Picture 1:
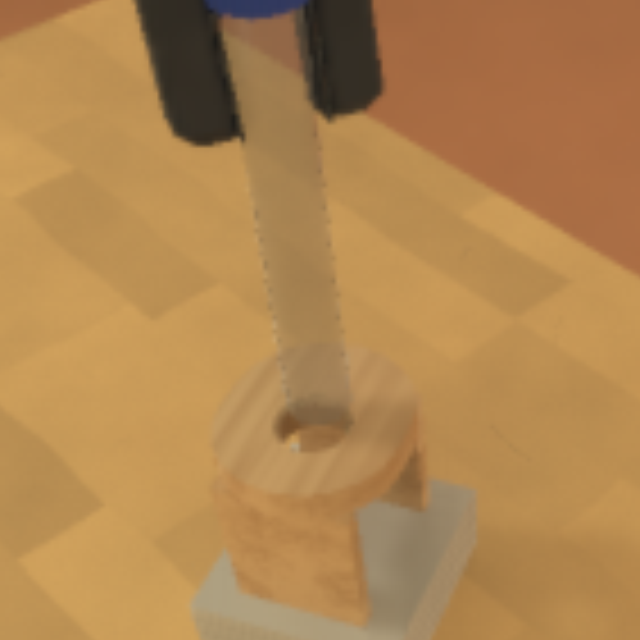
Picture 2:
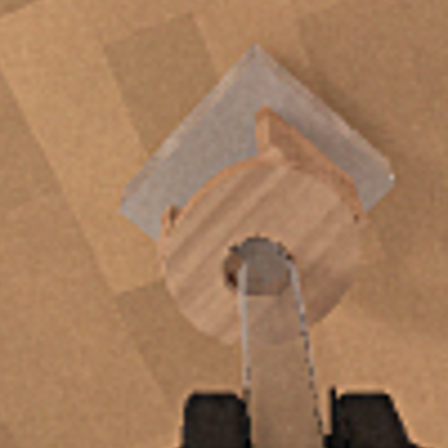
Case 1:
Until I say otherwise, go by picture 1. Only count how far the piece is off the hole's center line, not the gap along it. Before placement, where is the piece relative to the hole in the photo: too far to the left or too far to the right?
It's too far to the right.

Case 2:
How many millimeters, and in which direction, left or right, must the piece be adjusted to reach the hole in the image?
2 mm, left
